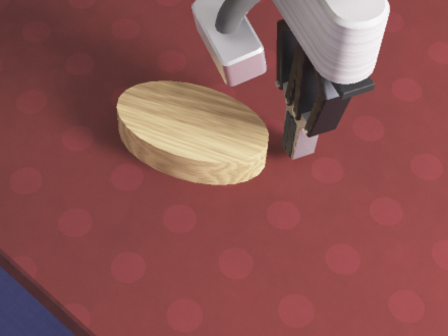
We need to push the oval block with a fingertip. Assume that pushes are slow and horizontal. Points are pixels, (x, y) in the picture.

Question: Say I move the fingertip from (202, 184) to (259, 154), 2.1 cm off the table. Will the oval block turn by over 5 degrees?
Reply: Yes
